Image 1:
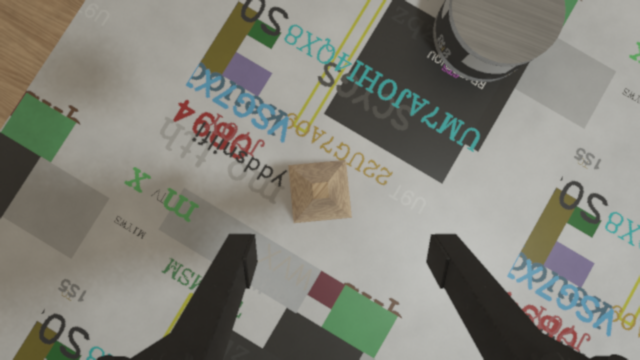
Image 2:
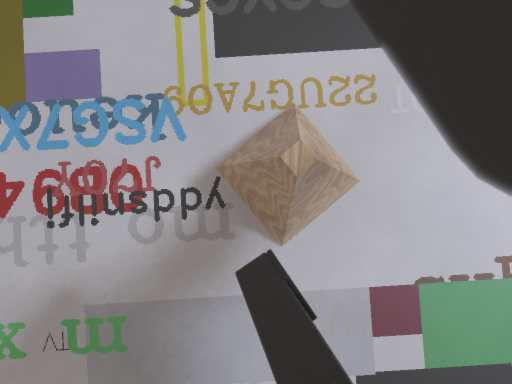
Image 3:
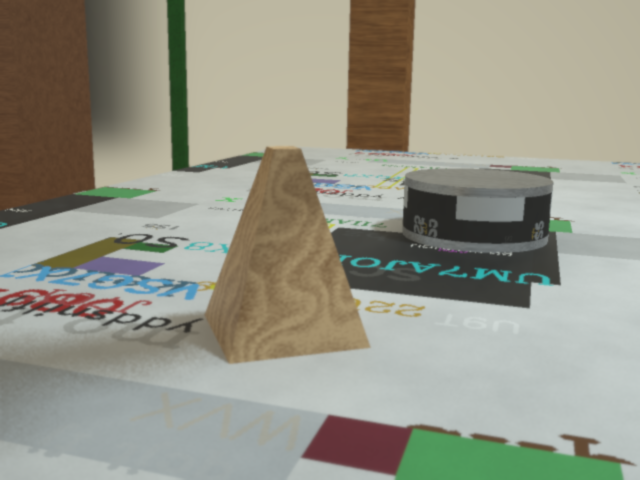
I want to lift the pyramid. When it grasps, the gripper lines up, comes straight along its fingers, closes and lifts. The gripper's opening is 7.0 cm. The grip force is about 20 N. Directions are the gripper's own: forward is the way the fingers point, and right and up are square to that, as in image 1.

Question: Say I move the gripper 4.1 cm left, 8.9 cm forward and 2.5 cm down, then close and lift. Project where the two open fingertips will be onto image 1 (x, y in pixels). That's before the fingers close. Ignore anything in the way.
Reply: (226, 203) and (323, 204)

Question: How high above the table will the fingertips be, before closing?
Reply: 3.3 cm

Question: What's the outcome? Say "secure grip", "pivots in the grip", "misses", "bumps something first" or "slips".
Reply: bumps something first
